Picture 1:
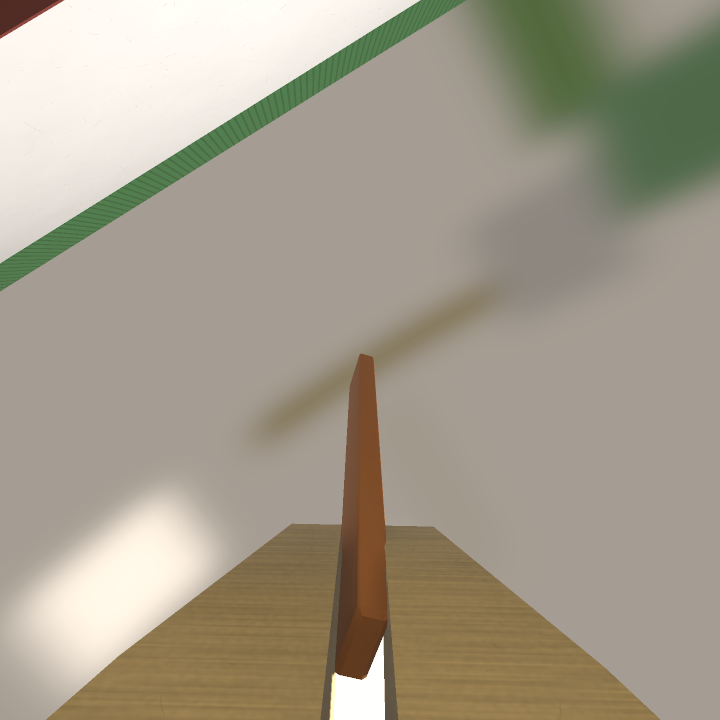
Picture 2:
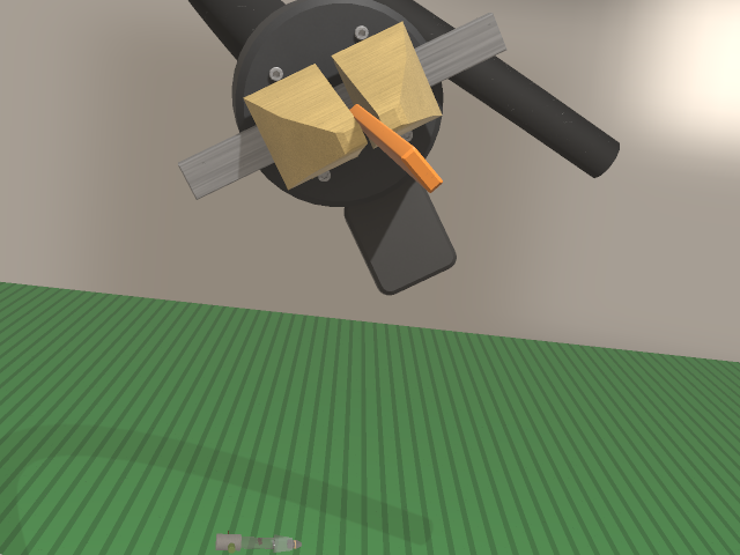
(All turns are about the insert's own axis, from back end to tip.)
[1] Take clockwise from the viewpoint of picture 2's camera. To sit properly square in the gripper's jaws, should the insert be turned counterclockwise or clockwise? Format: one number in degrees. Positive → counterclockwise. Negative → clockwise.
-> -16

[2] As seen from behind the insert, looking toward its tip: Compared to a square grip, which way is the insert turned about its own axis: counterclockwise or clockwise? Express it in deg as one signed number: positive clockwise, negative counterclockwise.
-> 16

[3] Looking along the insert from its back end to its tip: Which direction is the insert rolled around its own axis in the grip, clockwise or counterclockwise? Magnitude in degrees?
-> Clockwise, 16°

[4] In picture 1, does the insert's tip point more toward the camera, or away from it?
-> Away

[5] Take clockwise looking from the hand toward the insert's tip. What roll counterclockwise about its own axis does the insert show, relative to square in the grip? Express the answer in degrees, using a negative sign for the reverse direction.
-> -16
